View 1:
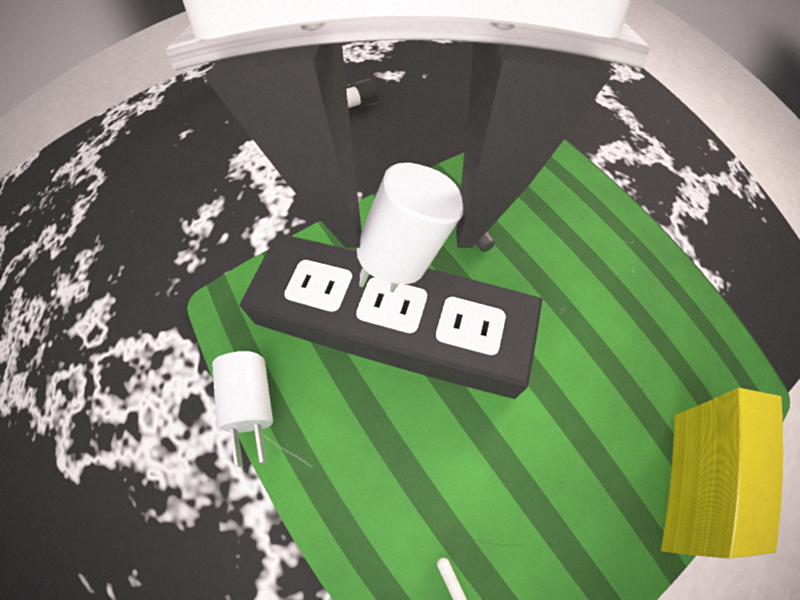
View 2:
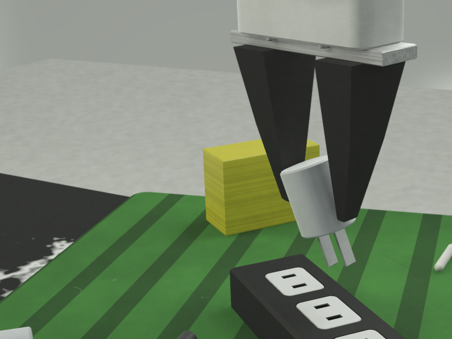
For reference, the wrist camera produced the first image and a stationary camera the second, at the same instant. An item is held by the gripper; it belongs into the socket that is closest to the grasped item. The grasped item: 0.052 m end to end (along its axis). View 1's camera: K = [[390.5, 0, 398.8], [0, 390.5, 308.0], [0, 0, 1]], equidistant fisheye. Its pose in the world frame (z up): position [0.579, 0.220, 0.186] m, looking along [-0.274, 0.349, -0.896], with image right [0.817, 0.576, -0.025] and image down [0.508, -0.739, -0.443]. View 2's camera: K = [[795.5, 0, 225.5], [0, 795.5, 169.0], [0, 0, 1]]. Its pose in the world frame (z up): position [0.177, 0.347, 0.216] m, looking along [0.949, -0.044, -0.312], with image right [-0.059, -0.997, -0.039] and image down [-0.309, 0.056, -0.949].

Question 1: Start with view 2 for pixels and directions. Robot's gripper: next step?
Swing the item's top 19 degrees right and 11 degrees toward the camera, pivoting on its tip. Twist it 16 degrees clockwise, as seen from its top. Move the item 6.5 mm left and 0.5 mm away from the camera. Then push it straight in.
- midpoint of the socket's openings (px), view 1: (391, 303)
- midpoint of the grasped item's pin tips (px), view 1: (376, 283)
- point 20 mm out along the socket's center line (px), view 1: (389, 282)
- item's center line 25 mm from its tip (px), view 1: (397, 244)
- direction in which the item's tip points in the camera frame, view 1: [-0.33, 0.51, 0.80]
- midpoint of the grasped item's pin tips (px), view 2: (341, 264)
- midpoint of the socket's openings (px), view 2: (328, 311)
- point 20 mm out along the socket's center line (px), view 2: (328, 274)
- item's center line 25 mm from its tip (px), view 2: (324, 216)
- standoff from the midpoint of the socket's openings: 25.7 mm
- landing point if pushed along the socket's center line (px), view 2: (341, 312)
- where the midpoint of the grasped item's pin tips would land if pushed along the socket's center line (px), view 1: (380, 311)
